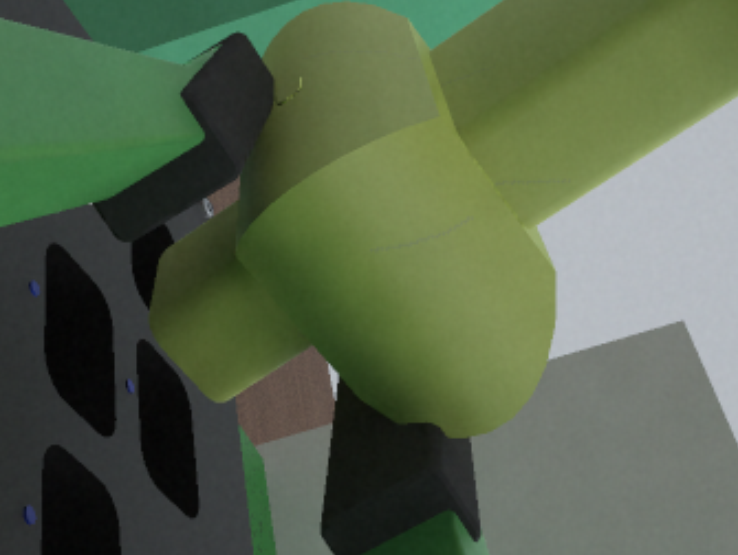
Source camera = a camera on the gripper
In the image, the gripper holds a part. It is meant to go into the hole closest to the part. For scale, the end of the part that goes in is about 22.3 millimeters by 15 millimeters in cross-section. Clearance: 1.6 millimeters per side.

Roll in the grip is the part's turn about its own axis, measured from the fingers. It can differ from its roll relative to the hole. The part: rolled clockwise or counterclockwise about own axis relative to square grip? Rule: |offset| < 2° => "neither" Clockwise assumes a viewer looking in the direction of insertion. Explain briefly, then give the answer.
Across its tip, its midline runs from [153, 287] to [224, 364]
Square in the fingers, that would run from [155, 283] to [223, 369]
So it's rolled about 10° counterclockwise
So: Counterclockwise

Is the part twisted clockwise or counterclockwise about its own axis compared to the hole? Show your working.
Across its tip, its midline runs from [153, 287] to [224, 364]
Matched to the hole, that would run from [154, 300] to [222, 350]
So it's rolled about 22° clockwise
So: Clockwise

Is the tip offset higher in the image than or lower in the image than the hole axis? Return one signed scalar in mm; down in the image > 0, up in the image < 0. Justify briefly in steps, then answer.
Tip at [189, 326], hole at [81, 338]
Gap along the axis ≈ 16.0 mm
Pushed straight in, it lands at [79, 368]
Its miss has a component of 27.8 px down in the image
Scale that way ≈ 7.62 px/mm
Offset = 27.8 / 7.62 = 3.6 mm
So: +3.6

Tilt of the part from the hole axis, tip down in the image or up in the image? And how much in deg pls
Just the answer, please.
Down, 12°

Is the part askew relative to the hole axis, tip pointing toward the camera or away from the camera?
Away

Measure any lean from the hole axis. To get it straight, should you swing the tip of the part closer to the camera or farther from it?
closer

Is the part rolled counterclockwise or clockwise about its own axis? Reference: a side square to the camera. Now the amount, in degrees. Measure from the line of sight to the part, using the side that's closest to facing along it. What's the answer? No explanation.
Counterclockwise, 23°

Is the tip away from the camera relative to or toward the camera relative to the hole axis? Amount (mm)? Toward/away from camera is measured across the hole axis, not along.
Toward, 4.0 mm

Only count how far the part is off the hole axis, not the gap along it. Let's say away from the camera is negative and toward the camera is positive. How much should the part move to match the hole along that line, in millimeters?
-4.0 mm

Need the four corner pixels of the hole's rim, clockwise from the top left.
[46, 228], [112, 301], [117, 451], [43, 381]

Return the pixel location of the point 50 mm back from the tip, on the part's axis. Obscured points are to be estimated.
[519, 105]

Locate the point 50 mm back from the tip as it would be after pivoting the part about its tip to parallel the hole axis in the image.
[561, 184]

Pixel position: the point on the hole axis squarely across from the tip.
[188, 296]
